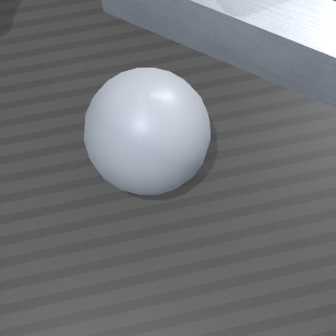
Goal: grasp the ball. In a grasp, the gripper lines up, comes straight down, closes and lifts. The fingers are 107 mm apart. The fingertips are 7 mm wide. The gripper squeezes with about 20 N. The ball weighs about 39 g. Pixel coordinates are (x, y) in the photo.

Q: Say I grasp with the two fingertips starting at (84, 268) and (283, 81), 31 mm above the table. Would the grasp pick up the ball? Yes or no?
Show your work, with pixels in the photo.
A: Way in: clear.
The fingers overlap it by 6 mm from their tips.
They meet a corner or a slope.
That's too steep for friction to hold.
Answer: No
